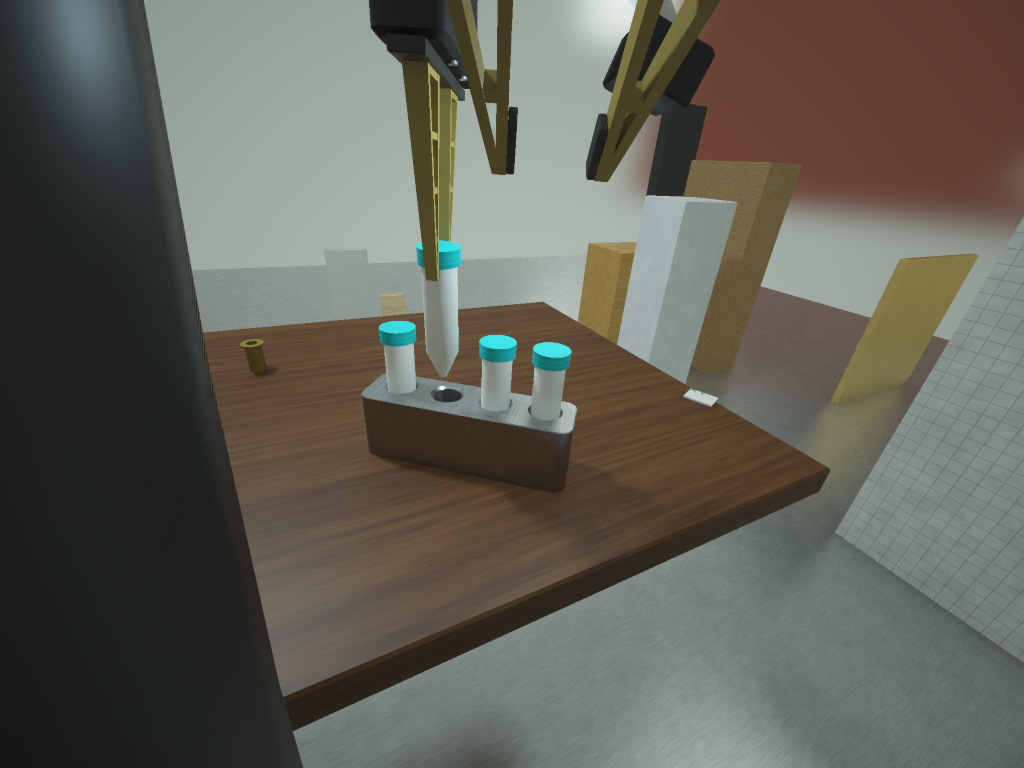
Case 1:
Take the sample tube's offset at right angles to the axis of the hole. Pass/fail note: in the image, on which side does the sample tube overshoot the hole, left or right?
Left

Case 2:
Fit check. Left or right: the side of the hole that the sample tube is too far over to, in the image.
Left

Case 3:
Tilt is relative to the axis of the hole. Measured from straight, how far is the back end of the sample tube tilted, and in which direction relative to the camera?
4°, toward the camera

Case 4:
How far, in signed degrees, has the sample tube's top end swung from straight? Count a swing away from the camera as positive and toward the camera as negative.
-4°

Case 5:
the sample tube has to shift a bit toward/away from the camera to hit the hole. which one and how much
away, 20 mm
